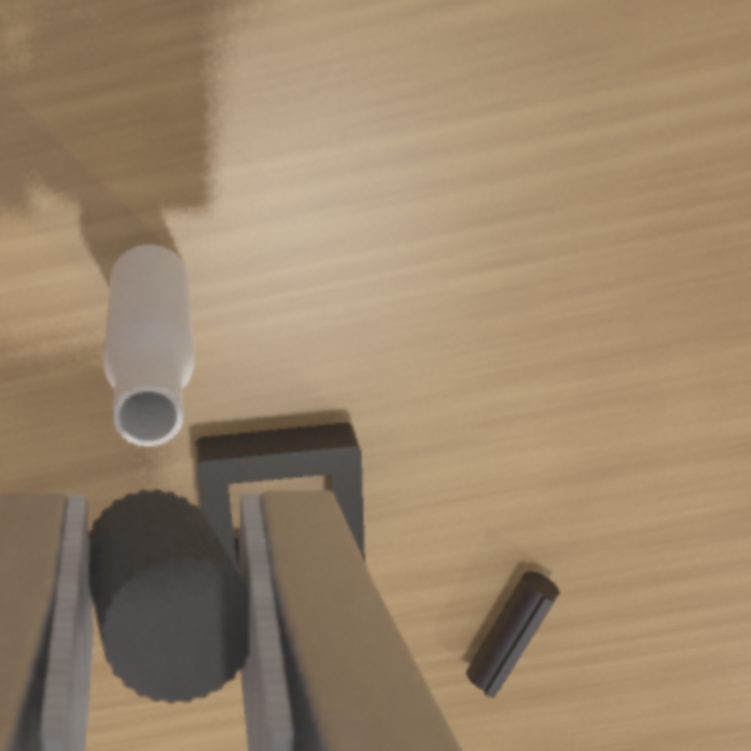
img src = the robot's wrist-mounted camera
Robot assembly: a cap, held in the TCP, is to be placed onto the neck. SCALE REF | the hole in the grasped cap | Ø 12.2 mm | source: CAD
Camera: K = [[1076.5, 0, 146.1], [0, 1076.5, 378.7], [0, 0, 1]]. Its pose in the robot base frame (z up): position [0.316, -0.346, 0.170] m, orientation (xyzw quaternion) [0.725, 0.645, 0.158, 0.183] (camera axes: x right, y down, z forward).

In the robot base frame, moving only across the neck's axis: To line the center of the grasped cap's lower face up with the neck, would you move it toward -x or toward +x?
-x
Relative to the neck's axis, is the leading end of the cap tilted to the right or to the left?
Left
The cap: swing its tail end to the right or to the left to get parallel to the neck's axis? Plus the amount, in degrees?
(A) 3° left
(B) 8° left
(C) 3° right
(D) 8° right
B
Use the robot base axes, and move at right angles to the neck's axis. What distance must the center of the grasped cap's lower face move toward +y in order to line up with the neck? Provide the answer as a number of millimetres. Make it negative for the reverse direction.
0.2
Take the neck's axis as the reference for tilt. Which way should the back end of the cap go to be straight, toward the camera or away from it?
Away from the camera, by 15°.
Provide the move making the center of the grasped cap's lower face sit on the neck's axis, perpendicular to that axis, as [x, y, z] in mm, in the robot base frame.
[-5.1, 0.2, 0.0]
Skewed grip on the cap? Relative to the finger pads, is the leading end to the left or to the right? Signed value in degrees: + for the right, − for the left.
-9
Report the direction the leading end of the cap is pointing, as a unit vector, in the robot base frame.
[0.24, -0.18, -0.96]
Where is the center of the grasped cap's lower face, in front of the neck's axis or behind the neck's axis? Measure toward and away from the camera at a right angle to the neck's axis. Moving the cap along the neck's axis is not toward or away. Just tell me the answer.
Behind
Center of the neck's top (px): [147, 416]
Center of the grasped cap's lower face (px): [149, 552]
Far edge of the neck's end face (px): [147, 446]
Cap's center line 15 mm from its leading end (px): [168, 600]
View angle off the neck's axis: 30°
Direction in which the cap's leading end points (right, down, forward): [-0.14, -0.22, 0.96]
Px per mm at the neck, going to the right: 6.6
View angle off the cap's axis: 24°
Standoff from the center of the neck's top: 26.9 mm
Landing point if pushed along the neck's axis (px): [150, 445]
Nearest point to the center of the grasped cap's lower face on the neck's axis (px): [146, 520]
